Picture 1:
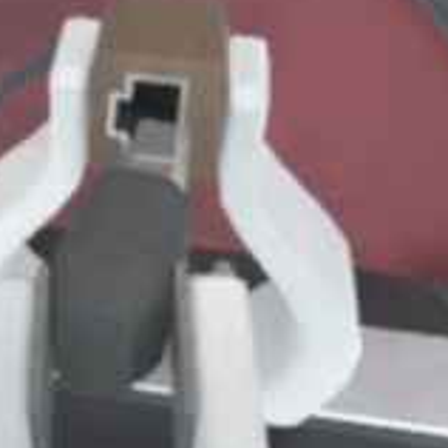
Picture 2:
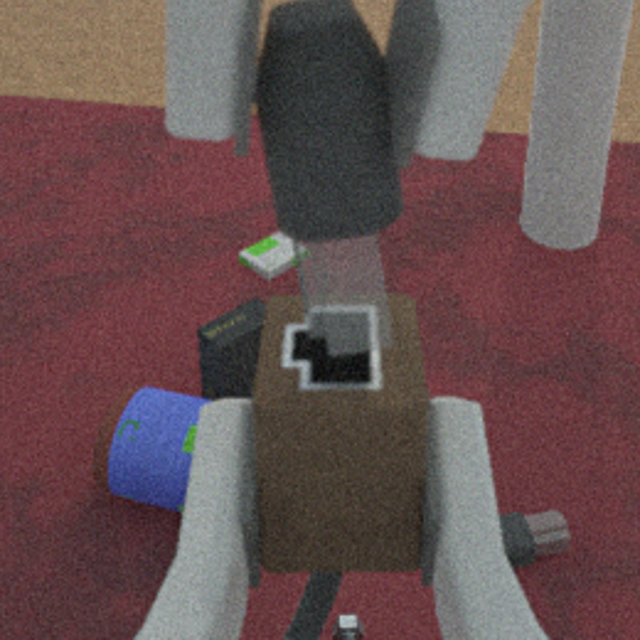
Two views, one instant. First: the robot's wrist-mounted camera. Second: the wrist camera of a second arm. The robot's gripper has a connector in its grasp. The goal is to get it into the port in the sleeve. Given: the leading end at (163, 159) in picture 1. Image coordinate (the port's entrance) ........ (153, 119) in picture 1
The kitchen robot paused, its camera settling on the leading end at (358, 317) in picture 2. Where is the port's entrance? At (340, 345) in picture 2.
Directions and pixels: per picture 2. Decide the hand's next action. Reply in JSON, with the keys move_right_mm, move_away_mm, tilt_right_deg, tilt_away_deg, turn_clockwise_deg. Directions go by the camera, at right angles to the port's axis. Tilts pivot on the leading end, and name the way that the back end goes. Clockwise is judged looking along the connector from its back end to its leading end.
{"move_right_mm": -2.1, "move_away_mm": 2.4, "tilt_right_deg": 8, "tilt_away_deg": -1, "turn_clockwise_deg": 2}
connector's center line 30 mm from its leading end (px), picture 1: (107, 311)
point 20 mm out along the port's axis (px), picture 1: (141, 206)
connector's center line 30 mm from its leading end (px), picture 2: (318, 67)
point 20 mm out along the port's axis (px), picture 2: (340, 195)
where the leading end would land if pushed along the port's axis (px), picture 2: (358, 360)
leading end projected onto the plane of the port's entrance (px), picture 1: (166, 135)
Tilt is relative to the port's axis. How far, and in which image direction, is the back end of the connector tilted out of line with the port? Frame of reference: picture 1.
8° to the left
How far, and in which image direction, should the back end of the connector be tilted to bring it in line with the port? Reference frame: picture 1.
8° to the right
